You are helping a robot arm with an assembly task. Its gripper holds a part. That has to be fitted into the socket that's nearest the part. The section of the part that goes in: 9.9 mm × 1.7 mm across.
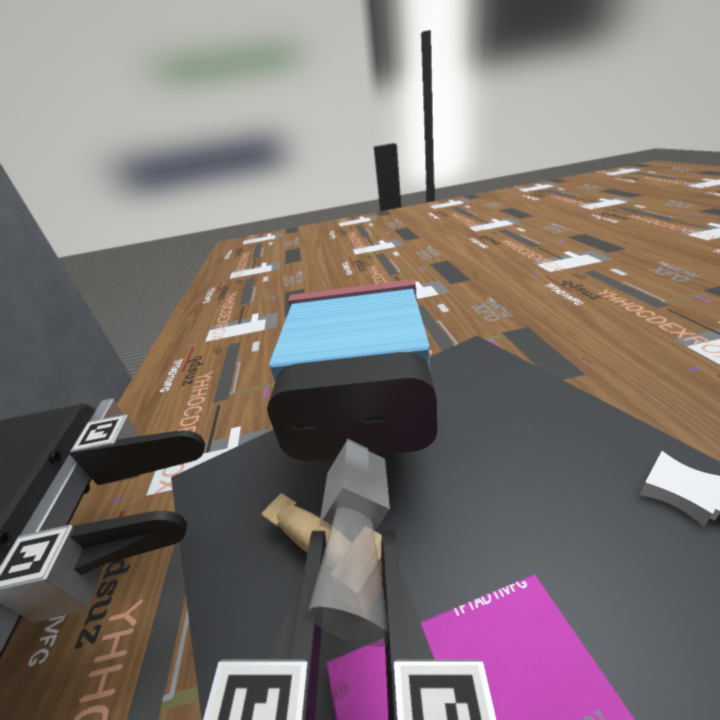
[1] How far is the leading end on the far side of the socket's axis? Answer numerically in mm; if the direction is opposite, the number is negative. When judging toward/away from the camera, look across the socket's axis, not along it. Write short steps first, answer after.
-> Leading end at [356, 445], socket at [373, 419]
Gap along the axis ≈ 10.2 mm
Pushed straight in, it lands at [357, 427]
Its miss has a component of 7.7 px further from the camera
Scale that way ≈ 1.69 px/mm
Offset = 7.7 / 1.69 = 4.6 mm
Answer: 4.6
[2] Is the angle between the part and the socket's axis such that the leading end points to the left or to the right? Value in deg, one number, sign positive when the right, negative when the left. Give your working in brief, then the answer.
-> Leading end at [356, 445]
50 mm back along its center line: [353, 538]
If it were straight, that would be at [354, 571]
The difference has a component of 0.1 px to the right
At about 3.45 px/mm, that's 0.1 / 3.45 = 0.0 mm
Its back end leans asin(0.0 / 50) = 0° that way
Answer: 0
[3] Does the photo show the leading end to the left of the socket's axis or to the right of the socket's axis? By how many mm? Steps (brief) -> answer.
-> Leading end at [356, 445], socket at [373, 419]
Gap along the axis ≈ 10.2 mm
Pushed straight in, it lands at [357, 427]
Its miss has a component of 16.9 px to the left
Scale that way ≈ 2.31 px/mm
Offset = 16.9 / 2.31 = 7.3 mm
Answer: 7.3 mm left
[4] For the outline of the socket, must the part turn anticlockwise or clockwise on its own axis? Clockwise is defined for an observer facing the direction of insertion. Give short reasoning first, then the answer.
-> Across its leading end, its midline runs from [347, 440] to [366, 449]
Matched to the socket, that would run from [345, 446] to [367, 443]
So it's rolled about 36° clockwise
Answer: anticlockwise
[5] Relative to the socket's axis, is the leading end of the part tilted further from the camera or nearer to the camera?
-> further
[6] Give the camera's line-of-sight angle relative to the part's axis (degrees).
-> 31
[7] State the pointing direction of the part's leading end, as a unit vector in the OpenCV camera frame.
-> [0.01, -0.30, 0.95]
